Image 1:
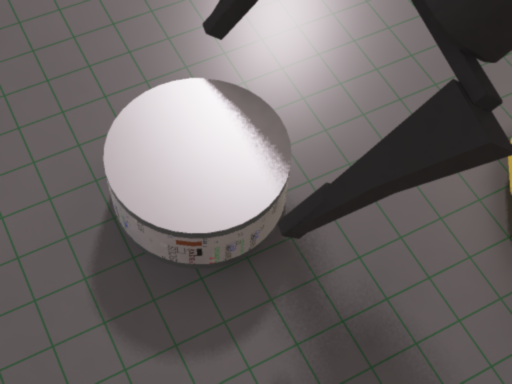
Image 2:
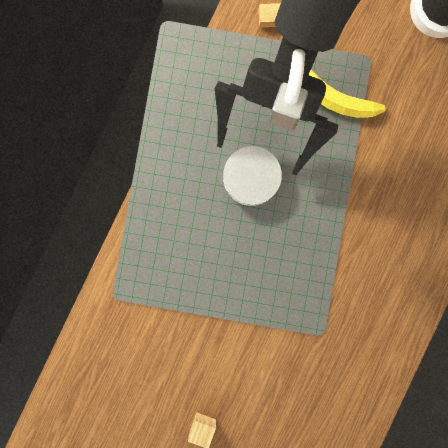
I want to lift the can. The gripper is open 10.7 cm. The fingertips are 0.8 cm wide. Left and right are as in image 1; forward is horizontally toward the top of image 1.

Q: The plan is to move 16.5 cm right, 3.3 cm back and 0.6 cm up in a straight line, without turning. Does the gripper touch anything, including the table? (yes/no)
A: no
